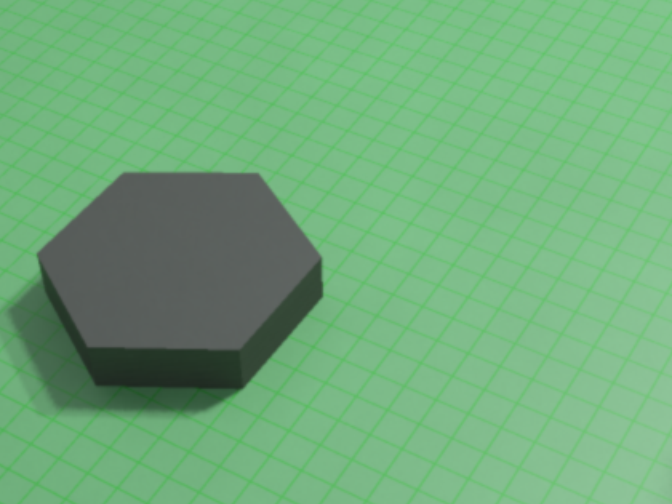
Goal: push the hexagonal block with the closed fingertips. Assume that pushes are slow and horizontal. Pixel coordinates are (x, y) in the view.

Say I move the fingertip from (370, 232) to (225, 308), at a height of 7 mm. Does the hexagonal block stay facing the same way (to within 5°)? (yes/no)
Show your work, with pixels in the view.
In the view, it goes mostly left.
The center of mass is at (180, 275).
The push's line passes below the center of mass.
Pushing left, below the center of mass, turns it clockwise.
Answer: no
